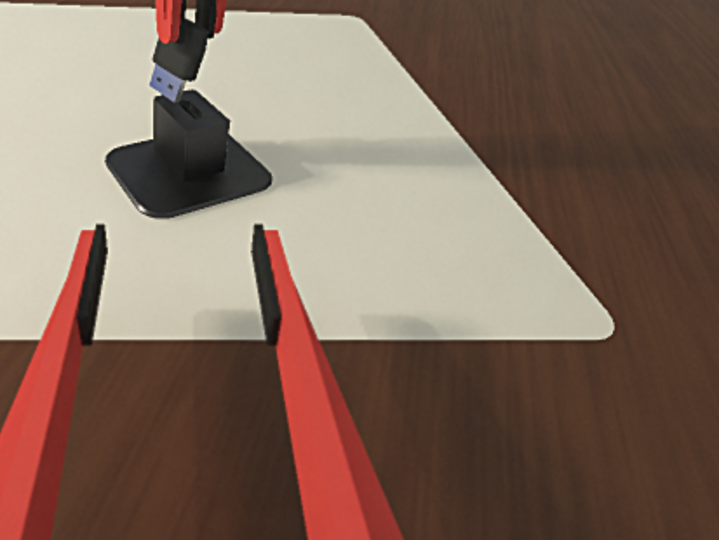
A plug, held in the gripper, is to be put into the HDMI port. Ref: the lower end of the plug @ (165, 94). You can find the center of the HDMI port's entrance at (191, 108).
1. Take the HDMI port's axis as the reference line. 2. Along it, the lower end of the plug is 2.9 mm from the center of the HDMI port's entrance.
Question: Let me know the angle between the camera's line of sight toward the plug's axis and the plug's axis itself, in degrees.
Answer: 73

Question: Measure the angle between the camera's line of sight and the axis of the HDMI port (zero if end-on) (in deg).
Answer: 62

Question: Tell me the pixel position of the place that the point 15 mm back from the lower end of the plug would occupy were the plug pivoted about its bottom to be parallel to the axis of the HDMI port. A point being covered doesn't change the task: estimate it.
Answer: (166, 54)

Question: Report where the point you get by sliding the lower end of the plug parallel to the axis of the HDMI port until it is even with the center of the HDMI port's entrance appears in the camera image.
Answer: (165, 101)

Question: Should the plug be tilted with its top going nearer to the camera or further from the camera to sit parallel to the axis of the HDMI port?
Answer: Nearer

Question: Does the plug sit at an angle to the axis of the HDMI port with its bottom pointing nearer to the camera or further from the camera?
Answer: Nearer

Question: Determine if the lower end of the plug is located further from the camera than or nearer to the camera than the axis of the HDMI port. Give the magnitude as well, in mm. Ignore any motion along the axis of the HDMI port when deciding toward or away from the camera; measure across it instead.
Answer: 4.5 mm further

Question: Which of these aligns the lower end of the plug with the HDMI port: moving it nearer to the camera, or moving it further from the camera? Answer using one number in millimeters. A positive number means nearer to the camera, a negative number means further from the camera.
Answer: +4.5

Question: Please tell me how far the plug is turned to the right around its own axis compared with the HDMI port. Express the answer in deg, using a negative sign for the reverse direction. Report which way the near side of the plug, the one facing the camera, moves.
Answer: +16
